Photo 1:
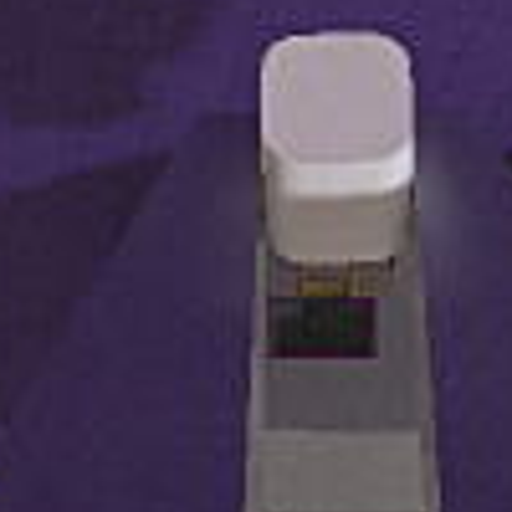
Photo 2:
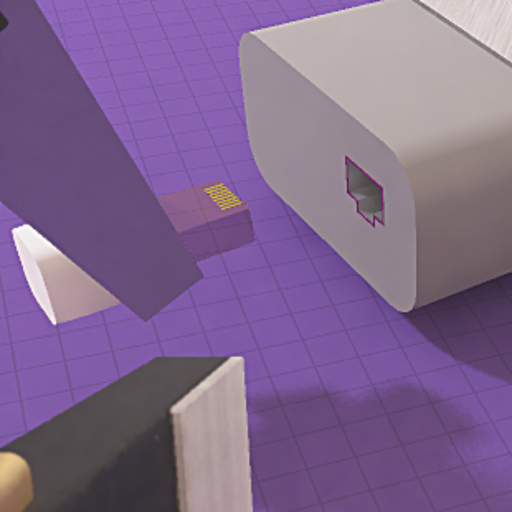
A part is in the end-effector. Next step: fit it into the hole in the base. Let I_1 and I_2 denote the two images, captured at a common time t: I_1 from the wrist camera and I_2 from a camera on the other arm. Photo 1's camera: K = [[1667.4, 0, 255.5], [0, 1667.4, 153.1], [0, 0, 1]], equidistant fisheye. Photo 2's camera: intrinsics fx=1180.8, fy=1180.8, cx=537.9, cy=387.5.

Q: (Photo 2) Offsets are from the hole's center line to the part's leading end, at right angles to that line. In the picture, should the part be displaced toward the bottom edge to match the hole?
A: Yes
